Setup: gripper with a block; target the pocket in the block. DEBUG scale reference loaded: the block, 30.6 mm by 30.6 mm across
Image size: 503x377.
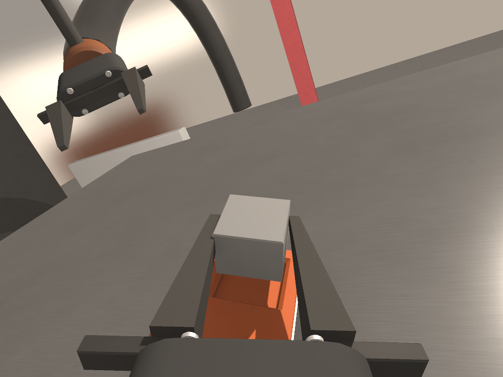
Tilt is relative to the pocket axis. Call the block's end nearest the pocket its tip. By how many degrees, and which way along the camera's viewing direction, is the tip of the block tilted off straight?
6° away from the camera

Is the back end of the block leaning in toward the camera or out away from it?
toward

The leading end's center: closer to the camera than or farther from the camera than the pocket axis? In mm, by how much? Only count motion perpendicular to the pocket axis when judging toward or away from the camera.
farther, 5 mm

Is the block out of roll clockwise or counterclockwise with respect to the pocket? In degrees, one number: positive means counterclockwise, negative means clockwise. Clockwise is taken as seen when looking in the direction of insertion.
1

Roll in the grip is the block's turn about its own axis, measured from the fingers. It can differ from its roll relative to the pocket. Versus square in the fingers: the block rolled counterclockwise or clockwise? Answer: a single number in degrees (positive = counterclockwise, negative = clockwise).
-10
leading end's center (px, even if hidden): (254, 254)
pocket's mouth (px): (251, 276)
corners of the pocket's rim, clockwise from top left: (230, 251), (286, 260), (278, 305), (212, 293)
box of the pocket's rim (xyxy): [212, 251, 286, 305]
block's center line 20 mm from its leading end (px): (253, 223)
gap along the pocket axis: 10 mm
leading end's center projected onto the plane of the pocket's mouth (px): (254, 269)
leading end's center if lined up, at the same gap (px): (252, 260)
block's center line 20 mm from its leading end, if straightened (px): (255, 220)
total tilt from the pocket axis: 6°
